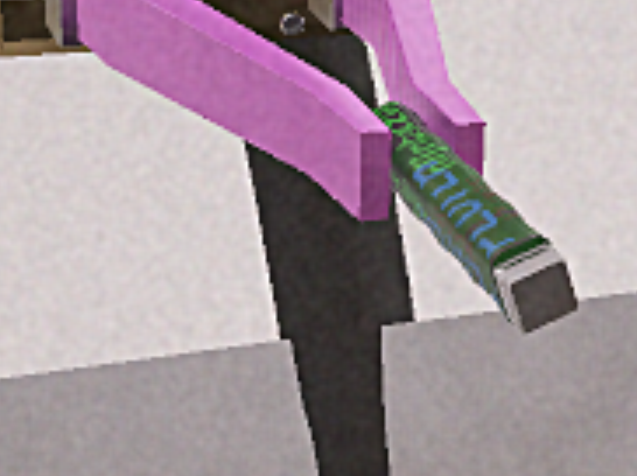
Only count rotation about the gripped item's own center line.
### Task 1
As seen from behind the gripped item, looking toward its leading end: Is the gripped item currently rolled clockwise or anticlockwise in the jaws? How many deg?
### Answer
Clockwise, 19.6°
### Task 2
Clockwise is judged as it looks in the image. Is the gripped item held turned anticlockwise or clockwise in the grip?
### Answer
Anticlockwise
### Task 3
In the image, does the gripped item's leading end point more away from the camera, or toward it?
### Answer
Toward
